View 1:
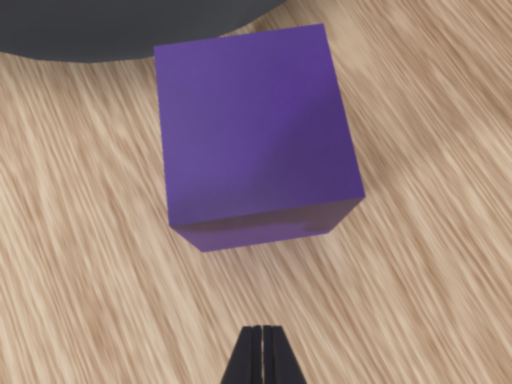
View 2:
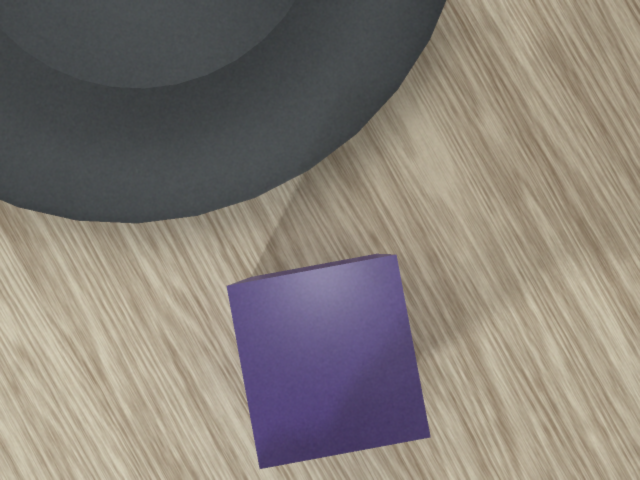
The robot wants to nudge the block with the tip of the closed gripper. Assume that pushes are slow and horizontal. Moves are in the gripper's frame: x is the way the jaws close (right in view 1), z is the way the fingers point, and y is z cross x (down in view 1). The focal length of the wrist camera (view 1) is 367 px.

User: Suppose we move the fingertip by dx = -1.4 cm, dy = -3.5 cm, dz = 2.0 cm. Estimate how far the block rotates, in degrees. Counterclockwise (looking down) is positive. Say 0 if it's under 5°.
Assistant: -15

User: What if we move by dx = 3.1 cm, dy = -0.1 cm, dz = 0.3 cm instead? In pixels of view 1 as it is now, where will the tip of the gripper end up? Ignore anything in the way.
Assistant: (369, 326)

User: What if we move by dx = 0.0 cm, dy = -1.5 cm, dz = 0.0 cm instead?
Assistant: (261, 287)
